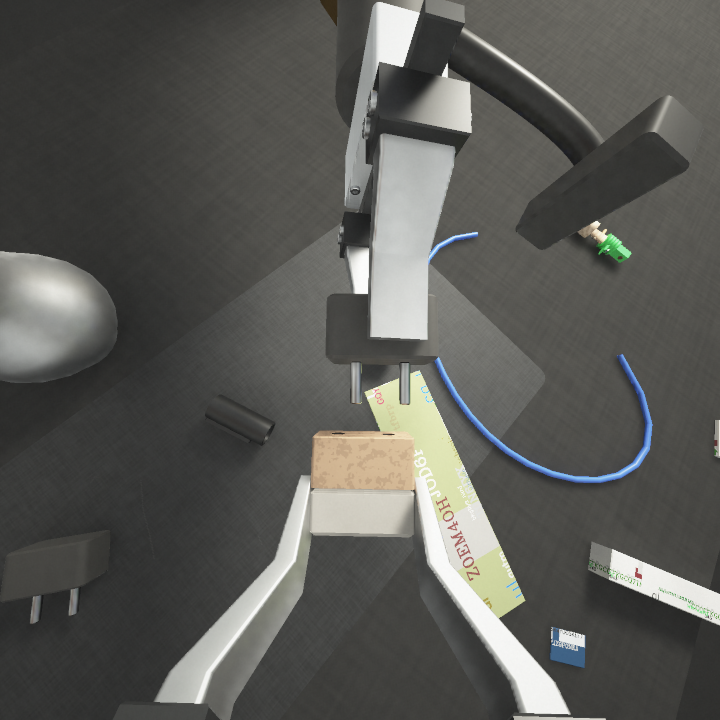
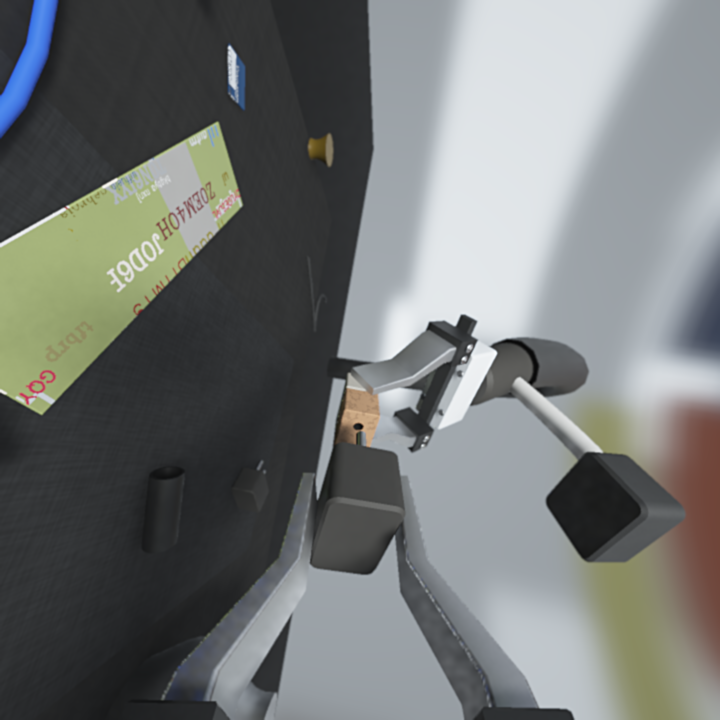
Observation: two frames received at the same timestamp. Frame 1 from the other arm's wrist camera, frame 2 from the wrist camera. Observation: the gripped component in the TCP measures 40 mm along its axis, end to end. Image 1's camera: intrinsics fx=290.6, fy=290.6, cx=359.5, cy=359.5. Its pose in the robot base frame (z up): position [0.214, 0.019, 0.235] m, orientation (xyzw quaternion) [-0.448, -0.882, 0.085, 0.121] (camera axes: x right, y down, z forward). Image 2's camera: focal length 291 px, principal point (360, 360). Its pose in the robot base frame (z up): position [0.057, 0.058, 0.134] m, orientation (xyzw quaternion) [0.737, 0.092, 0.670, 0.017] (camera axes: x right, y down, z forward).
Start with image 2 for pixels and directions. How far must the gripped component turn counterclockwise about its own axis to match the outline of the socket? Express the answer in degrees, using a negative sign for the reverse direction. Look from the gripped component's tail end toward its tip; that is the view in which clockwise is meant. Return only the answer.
1

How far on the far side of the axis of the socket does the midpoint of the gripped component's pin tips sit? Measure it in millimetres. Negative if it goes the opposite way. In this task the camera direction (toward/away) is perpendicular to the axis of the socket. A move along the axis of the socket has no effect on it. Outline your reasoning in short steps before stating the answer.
Image 2: tip at (355, 449), socket at (354, 440)
Image 1: tip at (380, 404), socket at (363, 433)
Let g be the gap along the axis, d the offset away from image 2's camera, and s the offset to the right in image 2
s ≈ 1.0 mm
In image 2 it looks 3.5 mm out along the axis: 0.71 g + 0.7 d = 3.5
In image 1 it looks 11.2 mm out along the axis: 0.99 g - 0.03 d - 0.14 s = 11.2
Solving: g = 11.3 mm, d = -6.4 mm
Answer: -6.4

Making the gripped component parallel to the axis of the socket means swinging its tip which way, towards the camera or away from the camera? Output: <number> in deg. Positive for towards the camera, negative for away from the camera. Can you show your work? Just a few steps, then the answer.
If it were straight, the gripped component would be seen about 47° from end-on
It's seen about 47° from end-on
Its tail end leans 47 - 47 = 0°
Answer: 0

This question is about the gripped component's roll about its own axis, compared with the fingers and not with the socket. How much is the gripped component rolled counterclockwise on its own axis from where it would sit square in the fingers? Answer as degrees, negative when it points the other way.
-13
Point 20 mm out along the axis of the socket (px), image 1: (363, 381)
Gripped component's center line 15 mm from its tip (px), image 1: (380, 365)
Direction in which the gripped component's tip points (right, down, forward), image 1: [-0.01, 0.99, -0.11]
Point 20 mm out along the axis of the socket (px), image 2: (352, 475)
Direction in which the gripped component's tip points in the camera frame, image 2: [0.01, -0.50, 0.87]
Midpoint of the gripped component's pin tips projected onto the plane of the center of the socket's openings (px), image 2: (356, 431)
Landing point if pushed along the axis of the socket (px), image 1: (380, 434)

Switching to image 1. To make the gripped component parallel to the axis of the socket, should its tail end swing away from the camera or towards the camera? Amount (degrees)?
0°

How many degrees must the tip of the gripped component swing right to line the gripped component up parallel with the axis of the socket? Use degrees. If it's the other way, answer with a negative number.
0

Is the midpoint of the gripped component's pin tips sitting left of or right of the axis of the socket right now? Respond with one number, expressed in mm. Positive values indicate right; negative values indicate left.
6.4

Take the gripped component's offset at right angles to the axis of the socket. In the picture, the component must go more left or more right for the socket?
More left
